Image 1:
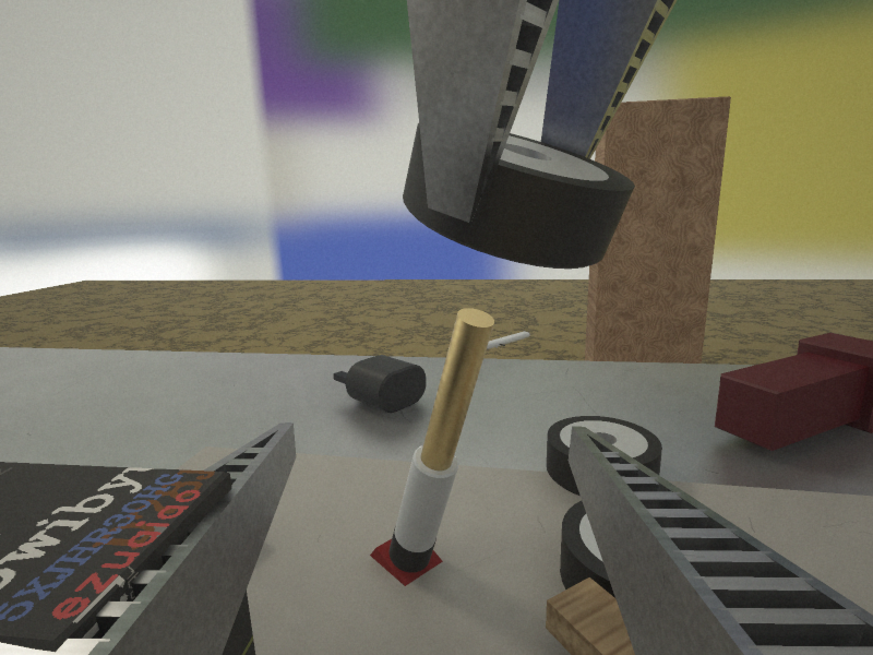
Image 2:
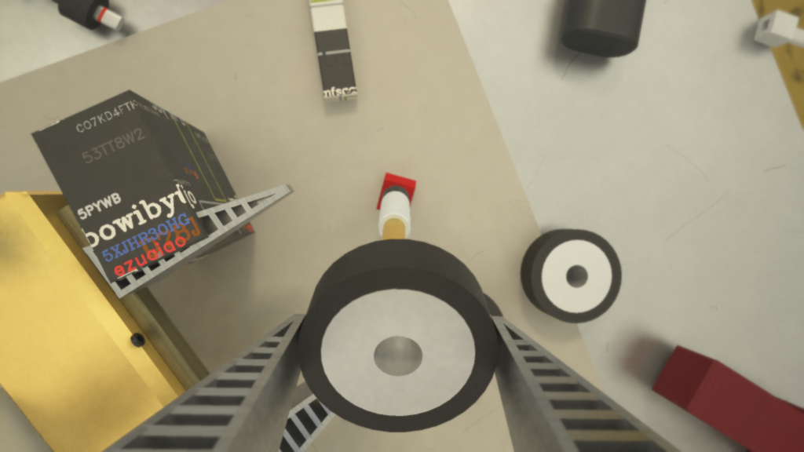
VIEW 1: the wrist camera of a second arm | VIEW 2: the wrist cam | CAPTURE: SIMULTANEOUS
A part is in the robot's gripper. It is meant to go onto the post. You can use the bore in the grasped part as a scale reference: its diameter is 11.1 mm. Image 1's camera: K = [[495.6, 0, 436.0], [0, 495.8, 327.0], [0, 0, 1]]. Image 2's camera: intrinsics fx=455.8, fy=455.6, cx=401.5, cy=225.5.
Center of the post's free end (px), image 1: (476, 317)
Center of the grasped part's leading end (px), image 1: (502, 223)
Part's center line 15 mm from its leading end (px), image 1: (524, 154)
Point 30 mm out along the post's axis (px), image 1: (510, 193)
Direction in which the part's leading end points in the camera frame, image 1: [-0.24, 0.84, 0.49]
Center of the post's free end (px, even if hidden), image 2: (391, 280)
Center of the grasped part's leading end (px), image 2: (398, 317)
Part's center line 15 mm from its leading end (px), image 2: (398, 354)
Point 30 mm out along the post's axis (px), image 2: (389, 336)
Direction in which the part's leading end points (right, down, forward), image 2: [0.00, -0.37, 0.93]
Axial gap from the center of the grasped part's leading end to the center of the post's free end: 23 mm
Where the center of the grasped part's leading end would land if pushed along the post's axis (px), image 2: (398, 278)
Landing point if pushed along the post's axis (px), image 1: (477, 313)
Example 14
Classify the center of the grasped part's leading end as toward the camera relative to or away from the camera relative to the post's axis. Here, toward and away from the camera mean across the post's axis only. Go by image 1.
Away
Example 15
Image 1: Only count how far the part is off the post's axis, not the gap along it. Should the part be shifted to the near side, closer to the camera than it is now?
Yes
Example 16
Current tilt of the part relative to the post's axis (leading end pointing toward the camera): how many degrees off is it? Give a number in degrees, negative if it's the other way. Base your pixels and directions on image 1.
-1
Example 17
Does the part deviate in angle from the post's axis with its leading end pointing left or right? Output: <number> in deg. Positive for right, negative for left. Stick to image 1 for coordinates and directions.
-2
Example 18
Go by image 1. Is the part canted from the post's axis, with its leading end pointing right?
No
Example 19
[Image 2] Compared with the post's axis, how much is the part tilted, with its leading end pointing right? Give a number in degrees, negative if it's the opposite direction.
0
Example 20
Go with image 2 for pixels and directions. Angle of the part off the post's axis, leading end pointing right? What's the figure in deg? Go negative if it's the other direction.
0
